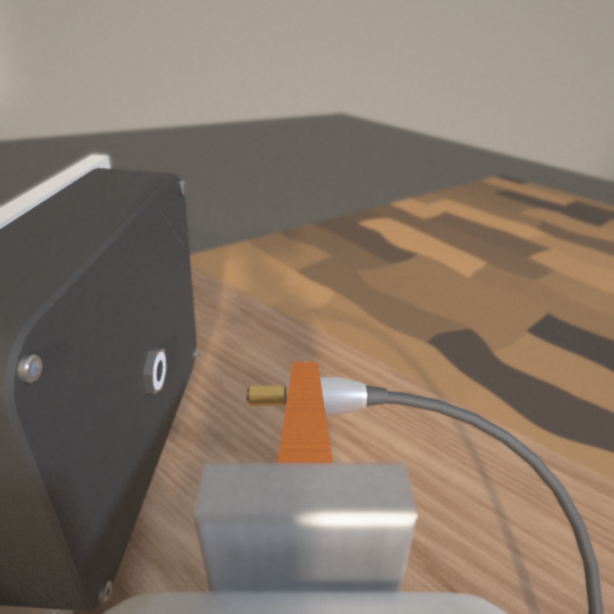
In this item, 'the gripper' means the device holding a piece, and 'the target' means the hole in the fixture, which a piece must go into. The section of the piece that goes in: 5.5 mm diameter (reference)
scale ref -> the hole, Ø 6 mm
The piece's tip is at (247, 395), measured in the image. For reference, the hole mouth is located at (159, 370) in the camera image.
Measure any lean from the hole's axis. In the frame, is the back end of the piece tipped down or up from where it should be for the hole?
up

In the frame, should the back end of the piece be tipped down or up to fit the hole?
down

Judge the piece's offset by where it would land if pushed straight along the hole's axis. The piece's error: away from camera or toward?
Away from the camera.

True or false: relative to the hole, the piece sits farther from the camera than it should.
True

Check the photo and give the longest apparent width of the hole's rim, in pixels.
22

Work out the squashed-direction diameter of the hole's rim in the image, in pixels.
7

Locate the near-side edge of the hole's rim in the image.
(156, 370)

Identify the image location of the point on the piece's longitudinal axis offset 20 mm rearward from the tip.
(320, 395)

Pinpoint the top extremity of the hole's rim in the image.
(160, 359)

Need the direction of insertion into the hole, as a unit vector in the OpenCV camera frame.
[-1.00, -0.07, -0.01]

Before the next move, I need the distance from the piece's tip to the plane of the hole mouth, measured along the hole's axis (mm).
24.1

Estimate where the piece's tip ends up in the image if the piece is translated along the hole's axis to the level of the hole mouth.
(160, 389)

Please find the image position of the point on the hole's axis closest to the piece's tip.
(248, 376)
